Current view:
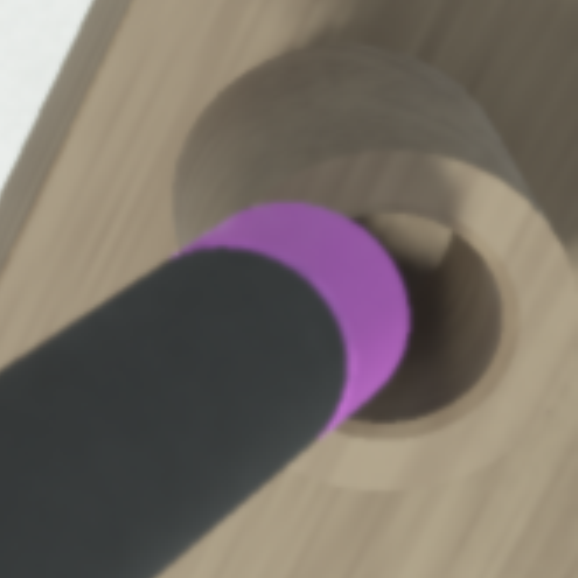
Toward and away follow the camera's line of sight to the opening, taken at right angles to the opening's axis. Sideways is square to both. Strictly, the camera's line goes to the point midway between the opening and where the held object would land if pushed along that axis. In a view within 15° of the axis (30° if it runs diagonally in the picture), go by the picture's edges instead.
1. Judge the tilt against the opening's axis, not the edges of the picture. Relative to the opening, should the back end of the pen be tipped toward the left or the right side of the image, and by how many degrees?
Toward the right side, 19.3 degrees

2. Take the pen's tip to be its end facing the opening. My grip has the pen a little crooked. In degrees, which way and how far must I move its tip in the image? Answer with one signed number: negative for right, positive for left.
19.3°

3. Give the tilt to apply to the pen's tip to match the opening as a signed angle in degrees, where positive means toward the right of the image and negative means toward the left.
-19.3°

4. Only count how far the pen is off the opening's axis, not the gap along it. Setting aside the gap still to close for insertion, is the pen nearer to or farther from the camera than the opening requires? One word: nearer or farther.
nearer

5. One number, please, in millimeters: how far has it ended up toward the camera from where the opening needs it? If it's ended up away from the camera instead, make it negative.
+5 mm

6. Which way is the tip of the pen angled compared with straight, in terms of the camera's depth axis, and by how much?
Away from the camera, 9.3°

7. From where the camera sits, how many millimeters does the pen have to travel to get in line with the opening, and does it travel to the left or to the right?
4 mm, to the right

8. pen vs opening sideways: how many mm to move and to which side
4 mm, right
